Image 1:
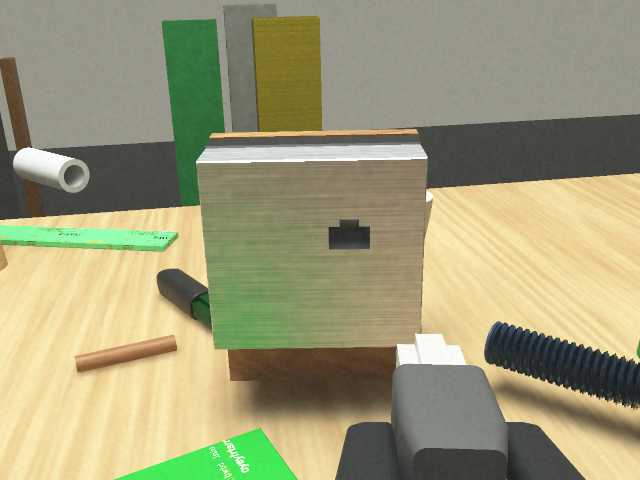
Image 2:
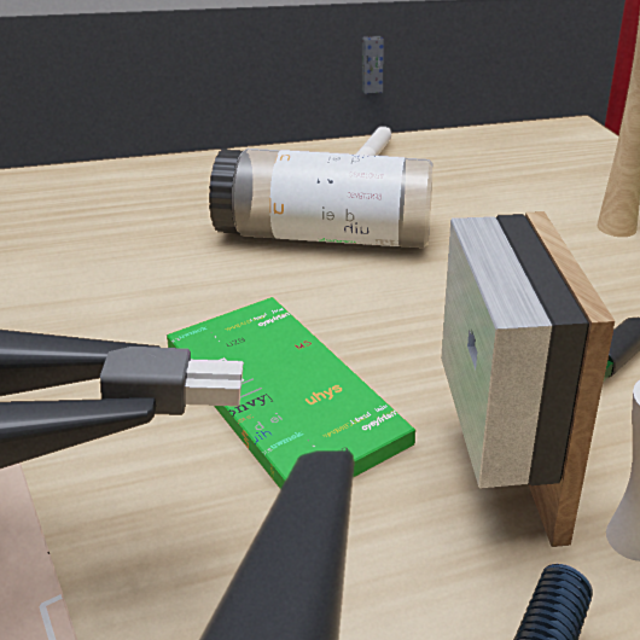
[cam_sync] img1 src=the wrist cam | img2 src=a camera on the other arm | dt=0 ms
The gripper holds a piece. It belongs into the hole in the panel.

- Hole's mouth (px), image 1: (349, 238)
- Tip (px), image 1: (427, 360)
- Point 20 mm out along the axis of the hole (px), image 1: (351, 265)
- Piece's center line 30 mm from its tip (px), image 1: (450, 454)
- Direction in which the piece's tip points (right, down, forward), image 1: [0.05, -0.27, 0.96]
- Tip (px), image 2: (241, 383)
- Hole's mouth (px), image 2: (472, 349)
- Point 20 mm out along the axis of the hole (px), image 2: (409, 353)
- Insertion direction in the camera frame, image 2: [0.99, -0.04, 0.15]
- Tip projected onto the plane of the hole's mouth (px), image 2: (482, 367)
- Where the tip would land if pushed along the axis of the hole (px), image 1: (392, 228)
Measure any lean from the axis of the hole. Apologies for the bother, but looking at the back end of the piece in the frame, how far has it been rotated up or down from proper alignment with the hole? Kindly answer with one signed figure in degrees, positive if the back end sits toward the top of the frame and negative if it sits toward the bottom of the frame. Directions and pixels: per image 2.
+5.9°
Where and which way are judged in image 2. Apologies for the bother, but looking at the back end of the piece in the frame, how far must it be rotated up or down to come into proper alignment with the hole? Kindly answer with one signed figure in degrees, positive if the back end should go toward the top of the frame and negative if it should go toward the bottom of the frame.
-5.9°
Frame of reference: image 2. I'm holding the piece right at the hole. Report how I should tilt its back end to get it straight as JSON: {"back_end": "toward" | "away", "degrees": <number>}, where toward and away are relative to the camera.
{"back_end": "away", "degrees": 2.2}
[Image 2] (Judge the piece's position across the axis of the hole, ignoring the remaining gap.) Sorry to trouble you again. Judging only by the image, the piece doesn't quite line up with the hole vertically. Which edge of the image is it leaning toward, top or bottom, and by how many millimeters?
Bottom, 5.7 mm
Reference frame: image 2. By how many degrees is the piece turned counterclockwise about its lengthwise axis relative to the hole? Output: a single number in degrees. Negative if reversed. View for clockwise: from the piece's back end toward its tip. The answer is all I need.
-1.3
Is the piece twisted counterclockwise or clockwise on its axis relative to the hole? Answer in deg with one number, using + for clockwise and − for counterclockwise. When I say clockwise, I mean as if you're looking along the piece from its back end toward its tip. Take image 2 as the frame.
1.3
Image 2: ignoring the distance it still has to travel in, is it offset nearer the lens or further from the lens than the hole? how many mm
nearer the lens, 11.5 mm
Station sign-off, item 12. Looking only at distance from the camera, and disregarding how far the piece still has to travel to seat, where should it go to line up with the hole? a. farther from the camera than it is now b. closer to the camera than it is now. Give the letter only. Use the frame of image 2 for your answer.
a
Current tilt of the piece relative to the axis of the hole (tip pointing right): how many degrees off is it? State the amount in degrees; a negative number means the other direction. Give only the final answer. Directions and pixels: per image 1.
1.0
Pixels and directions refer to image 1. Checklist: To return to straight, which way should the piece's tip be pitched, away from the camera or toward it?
The tip should be pitched 6.2° toward the camera.
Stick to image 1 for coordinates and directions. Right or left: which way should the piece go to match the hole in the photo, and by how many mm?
Left, 12.8 mm
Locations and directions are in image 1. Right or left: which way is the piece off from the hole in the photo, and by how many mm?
Right, 12.8 mm
